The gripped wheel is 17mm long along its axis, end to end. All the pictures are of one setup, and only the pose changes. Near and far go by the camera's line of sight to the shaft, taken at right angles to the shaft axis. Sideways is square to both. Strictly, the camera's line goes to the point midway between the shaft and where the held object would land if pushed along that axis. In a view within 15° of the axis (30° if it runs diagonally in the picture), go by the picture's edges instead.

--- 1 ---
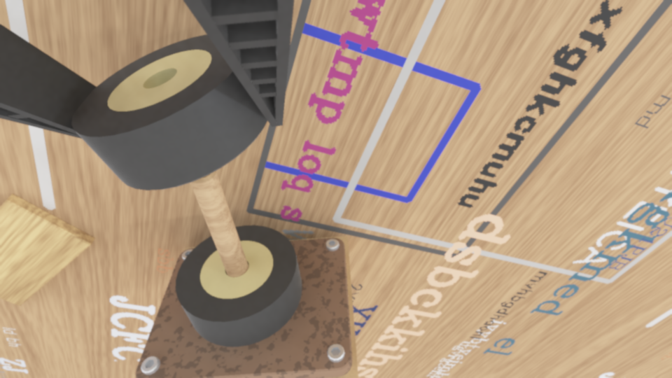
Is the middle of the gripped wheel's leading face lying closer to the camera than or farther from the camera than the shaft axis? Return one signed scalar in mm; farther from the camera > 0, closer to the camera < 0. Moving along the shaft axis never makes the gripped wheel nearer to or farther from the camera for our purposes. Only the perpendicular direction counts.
-1.3
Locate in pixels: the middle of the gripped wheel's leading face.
[196, 132]
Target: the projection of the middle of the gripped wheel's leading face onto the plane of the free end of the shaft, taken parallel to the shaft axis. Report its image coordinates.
[210, 172]
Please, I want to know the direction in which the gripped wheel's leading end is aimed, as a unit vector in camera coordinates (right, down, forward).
[0.27, 0.68, 0.68]
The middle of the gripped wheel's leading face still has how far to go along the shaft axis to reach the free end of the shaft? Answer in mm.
13.7 mm

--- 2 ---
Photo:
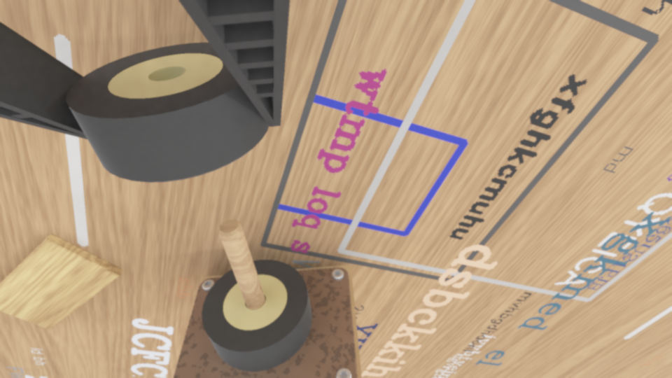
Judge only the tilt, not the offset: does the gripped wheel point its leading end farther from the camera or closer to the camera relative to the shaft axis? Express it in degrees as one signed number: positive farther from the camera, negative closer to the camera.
0
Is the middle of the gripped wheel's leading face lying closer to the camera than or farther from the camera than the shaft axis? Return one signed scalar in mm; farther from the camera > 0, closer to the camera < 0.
-3.5
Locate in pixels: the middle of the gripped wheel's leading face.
[189, 133]
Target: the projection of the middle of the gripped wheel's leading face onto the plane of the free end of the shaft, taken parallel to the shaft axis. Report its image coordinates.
[226, 234]
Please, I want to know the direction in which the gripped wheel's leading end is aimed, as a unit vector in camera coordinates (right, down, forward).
[0.07, 0.77, 0.63]
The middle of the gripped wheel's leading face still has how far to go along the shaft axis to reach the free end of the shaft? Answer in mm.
40.2 mm

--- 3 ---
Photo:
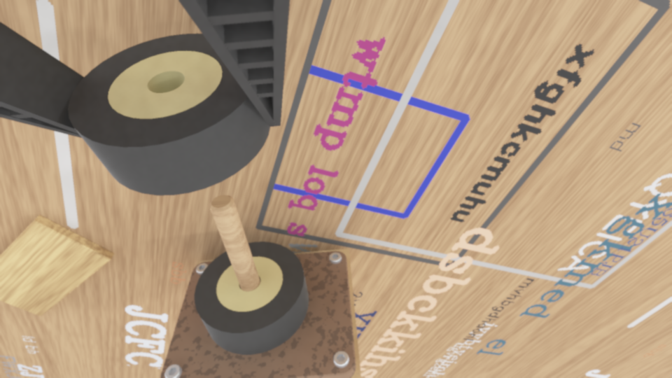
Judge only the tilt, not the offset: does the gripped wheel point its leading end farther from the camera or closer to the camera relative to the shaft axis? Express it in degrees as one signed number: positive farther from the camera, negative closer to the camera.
11
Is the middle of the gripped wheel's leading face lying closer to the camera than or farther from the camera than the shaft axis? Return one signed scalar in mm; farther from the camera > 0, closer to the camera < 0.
-3.8
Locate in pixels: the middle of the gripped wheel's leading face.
[191, 133]
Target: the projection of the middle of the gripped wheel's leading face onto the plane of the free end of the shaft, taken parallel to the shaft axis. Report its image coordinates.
[218, 209]
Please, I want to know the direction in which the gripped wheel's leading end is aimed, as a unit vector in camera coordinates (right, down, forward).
[0.05, 0.62, 0.78]
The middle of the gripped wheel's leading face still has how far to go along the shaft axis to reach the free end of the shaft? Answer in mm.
29.0 mm

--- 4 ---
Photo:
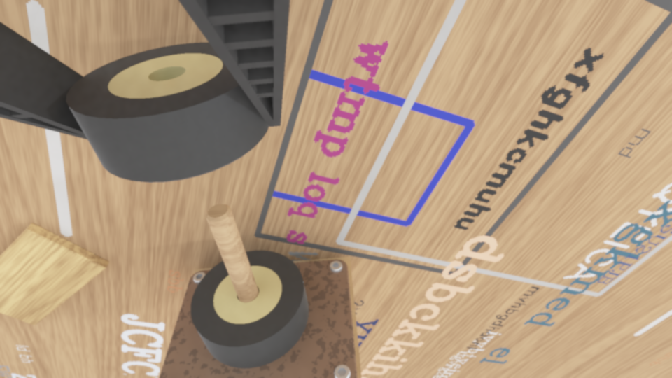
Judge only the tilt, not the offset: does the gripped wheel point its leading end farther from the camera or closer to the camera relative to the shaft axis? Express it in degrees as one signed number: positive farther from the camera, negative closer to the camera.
0
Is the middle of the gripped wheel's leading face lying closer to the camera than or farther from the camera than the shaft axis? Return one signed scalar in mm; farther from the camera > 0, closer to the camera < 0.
0.0
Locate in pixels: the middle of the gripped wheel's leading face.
[189, 133]
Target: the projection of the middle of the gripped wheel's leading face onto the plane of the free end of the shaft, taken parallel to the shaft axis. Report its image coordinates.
[217, 210]
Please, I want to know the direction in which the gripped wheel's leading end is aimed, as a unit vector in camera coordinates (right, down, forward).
[0.07, 0.77, 0.63]
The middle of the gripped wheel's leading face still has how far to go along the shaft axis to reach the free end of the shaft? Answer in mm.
29.2 mm

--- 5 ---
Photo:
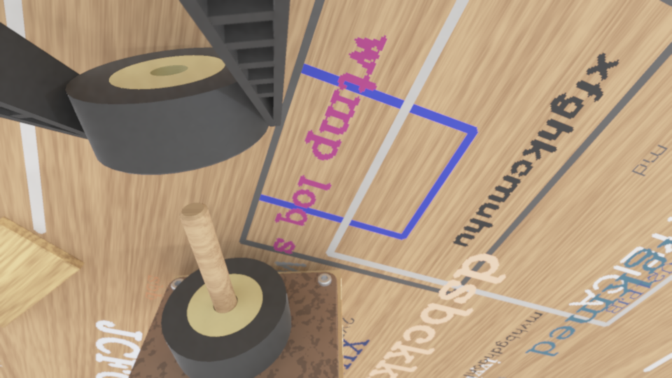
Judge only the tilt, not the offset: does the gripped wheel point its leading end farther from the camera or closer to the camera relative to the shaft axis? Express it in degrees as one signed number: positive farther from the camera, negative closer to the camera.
-2
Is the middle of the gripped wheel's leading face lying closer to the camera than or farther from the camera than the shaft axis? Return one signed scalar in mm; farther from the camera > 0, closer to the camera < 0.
4.1
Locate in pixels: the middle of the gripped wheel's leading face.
[187, 133]
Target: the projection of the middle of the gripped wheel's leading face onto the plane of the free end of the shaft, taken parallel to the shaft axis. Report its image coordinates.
[207, 196]
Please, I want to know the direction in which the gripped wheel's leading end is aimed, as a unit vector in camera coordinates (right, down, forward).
[0.04, 0.83, 0.56]
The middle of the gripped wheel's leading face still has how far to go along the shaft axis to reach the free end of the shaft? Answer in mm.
22.3 mm

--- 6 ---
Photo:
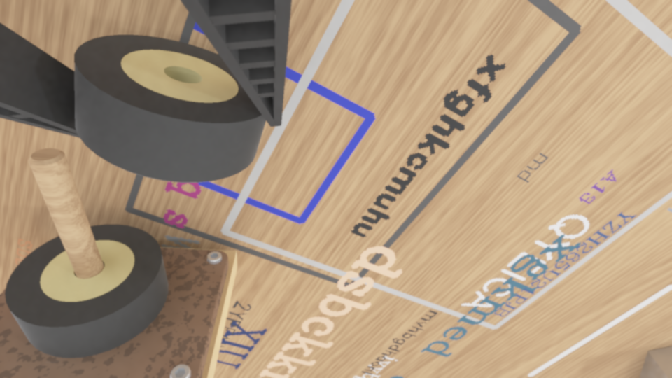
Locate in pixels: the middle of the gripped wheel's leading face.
[174, 132]
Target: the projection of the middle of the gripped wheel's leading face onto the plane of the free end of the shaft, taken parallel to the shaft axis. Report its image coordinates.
[178, 156]
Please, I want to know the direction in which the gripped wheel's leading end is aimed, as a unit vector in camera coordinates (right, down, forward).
[-0.36, 0.77, 0.53]
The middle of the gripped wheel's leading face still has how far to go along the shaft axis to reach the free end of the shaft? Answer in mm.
7.7 mm

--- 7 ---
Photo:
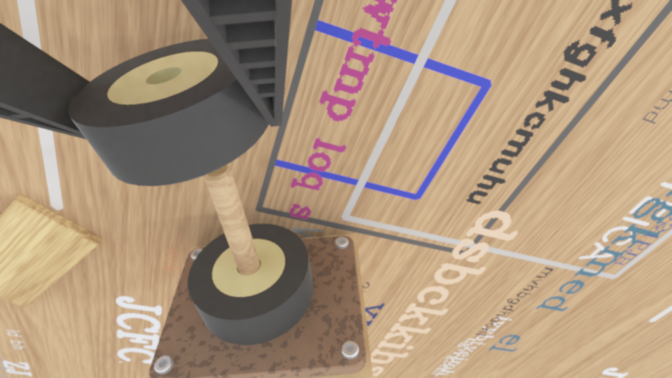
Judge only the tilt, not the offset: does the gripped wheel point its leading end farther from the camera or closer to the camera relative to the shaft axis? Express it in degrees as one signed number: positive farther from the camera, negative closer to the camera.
0
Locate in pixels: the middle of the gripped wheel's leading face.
[192, 133]
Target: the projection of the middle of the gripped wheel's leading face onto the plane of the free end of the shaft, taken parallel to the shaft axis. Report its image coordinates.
[206, 171]
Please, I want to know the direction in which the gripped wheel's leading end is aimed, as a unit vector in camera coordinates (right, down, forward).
[0.16, 0.73, 0.66]
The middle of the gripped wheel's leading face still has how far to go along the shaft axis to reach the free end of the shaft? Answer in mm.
13.3 mm

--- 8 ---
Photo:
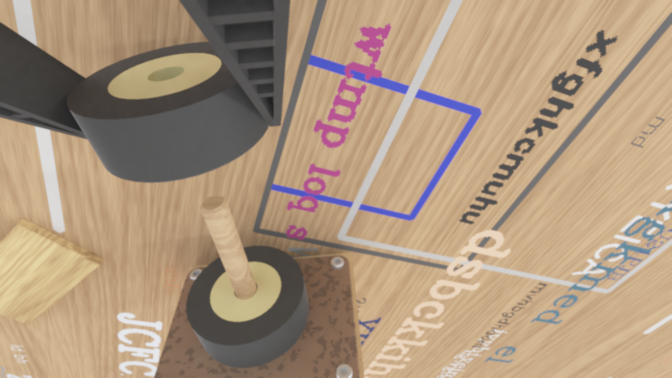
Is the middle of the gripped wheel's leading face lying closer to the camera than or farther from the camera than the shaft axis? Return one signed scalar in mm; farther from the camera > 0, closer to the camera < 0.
2.5
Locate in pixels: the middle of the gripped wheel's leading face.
[190, 133]
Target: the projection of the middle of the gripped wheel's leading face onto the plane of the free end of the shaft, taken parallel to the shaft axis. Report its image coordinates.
[214, 197]
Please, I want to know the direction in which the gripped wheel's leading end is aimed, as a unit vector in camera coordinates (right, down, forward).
[0.10, 0.77, 0.63]
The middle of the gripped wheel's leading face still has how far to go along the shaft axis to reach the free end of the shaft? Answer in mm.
23.3 mm
